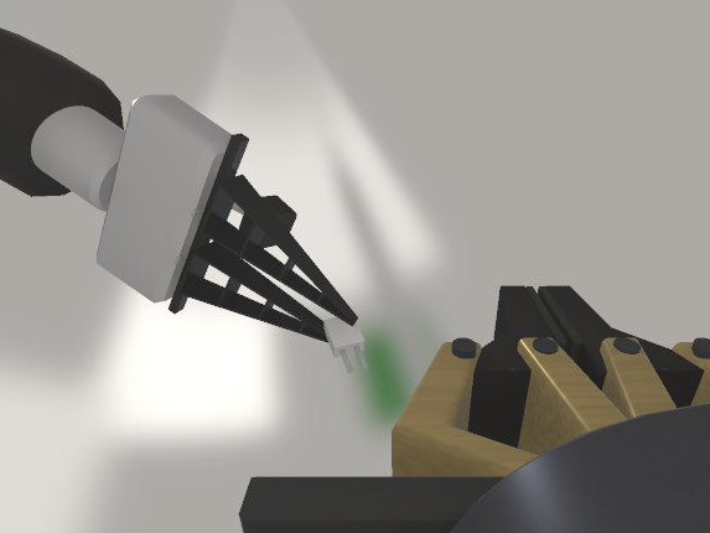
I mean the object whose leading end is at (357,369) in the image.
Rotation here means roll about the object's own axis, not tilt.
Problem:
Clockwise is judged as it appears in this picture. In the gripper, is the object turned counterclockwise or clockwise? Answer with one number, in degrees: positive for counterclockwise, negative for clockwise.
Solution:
26
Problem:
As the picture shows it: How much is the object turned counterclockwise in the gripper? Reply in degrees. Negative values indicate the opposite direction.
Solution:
26
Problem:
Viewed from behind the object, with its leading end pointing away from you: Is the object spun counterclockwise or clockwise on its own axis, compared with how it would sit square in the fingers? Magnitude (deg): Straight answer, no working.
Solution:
clockwise, 26°
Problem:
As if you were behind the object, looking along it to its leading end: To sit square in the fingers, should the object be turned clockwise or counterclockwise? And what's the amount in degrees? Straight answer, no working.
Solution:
counterclockwise, 26°
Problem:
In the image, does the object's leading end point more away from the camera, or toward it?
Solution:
toward
